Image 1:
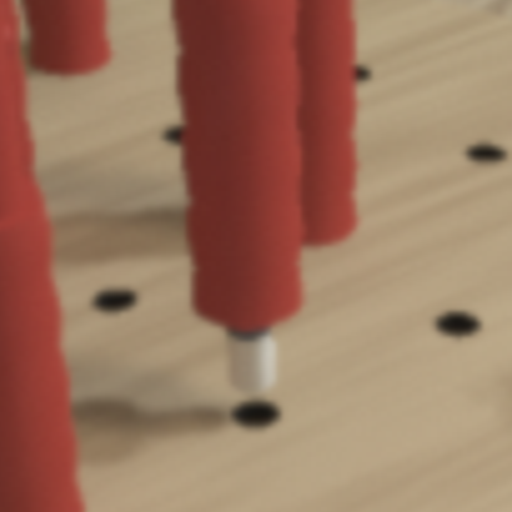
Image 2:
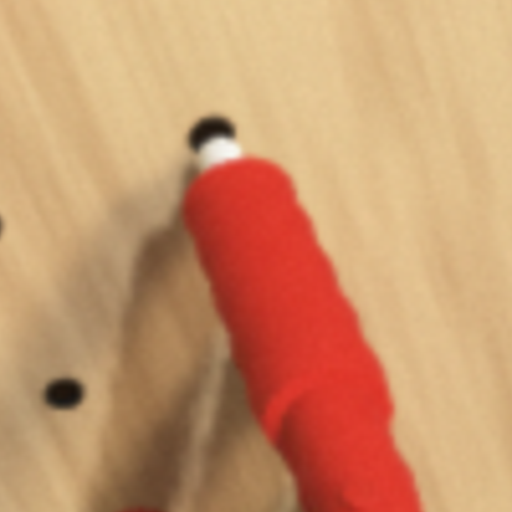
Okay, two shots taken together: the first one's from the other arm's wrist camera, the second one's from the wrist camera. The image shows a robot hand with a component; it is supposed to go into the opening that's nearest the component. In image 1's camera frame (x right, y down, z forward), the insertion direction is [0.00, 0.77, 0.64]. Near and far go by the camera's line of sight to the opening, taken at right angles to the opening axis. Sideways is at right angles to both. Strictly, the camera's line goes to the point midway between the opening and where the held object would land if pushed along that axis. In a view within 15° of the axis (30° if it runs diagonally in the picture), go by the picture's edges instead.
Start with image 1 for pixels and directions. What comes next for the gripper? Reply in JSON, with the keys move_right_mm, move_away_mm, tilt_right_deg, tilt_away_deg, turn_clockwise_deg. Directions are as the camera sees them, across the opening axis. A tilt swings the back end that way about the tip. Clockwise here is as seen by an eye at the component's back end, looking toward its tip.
{"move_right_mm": 0.3, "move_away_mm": 0.0, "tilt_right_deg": 0, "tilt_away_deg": 0, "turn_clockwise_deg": 0}
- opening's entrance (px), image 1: (255, 414)
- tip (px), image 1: (251, 381)
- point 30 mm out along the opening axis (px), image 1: (242, 120)
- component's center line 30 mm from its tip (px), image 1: (237, 79)
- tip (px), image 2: (218, 156)
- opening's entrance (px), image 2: (211, 136)
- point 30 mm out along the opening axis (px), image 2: (285, 310)
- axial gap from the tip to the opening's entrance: 4 mm
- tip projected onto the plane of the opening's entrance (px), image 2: (210, 138)
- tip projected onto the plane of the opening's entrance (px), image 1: (252, 414)
